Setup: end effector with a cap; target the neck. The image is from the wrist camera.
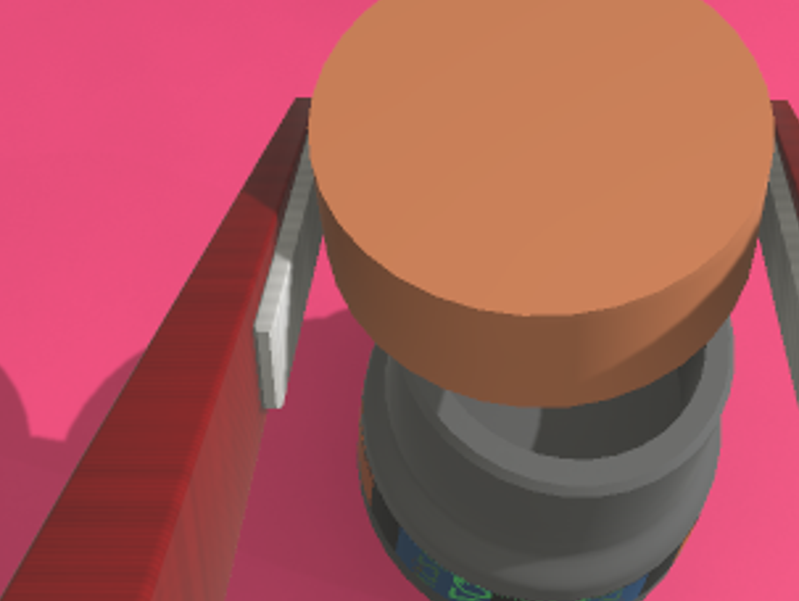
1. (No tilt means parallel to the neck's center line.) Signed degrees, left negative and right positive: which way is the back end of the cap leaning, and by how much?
-8°
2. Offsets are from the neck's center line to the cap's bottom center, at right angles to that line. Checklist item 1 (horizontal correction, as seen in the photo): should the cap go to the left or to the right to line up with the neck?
Right
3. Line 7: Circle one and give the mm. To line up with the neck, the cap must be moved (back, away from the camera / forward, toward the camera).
Back, away from the camera, 5 mm
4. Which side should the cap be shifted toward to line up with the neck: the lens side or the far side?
the far side
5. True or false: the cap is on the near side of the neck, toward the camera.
True
